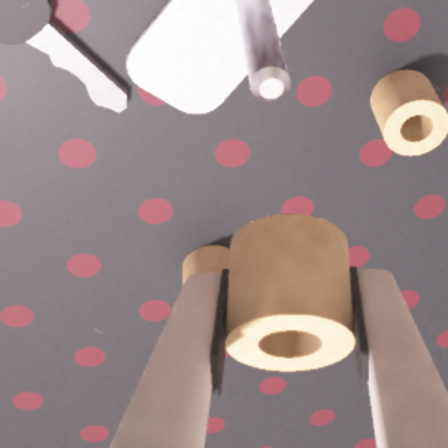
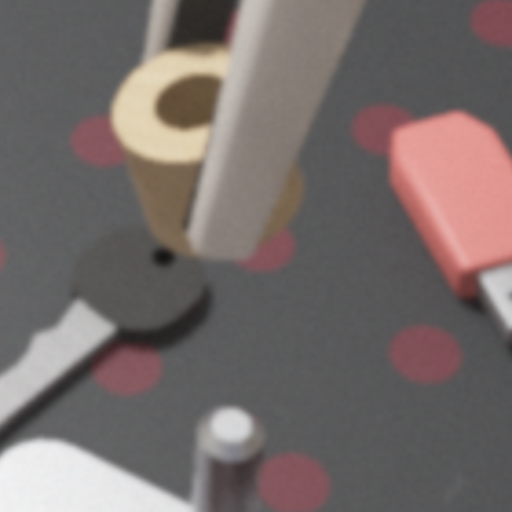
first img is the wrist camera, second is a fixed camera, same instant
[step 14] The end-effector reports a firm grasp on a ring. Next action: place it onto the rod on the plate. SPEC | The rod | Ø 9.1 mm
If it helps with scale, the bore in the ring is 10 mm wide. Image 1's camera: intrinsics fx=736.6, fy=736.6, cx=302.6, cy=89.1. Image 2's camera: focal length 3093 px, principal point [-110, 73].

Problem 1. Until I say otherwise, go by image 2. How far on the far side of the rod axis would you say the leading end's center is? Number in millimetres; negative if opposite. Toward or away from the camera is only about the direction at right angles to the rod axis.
1
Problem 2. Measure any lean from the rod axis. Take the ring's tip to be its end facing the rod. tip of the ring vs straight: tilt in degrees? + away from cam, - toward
-3.1°
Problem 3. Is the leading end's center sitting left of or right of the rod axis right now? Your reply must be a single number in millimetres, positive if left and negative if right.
3
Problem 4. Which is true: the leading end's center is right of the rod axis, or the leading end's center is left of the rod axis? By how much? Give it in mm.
3 mm left
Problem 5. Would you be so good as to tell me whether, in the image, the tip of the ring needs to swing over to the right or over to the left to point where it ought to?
It needs to swing 15.6° over to the left.
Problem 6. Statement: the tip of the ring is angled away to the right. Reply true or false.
true
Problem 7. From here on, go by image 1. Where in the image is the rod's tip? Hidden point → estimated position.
[271, 88]
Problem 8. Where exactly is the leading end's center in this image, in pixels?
[289, 245]
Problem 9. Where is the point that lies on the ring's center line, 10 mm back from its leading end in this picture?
[289, 299]
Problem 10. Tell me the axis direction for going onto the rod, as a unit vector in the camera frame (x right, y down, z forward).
[-0.15, -0.53, 0.83]
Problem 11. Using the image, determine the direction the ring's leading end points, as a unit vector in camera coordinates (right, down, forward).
[-0.02, -0.73, 0.68]
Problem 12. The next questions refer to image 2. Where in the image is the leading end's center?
[224, 200]
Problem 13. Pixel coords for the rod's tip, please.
[231, 425]
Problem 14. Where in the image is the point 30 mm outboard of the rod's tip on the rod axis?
[244, 287]
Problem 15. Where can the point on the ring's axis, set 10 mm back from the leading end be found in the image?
[207, 144]
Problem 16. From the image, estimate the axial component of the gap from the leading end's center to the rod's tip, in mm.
45
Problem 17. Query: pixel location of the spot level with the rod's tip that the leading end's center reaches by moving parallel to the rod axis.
[207, 414]
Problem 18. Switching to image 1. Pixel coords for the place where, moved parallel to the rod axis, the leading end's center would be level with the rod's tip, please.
[261, 100]
